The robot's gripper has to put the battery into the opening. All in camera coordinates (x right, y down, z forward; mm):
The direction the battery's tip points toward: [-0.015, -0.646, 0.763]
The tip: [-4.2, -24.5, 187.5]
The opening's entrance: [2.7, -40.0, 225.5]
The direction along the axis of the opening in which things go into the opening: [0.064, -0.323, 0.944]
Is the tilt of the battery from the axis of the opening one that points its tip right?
No

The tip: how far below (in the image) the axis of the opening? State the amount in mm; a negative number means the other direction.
2.4

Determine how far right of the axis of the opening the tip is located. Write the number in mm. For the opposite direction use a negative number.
-4.2

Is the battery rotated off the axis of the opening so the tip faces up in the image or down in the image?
Up
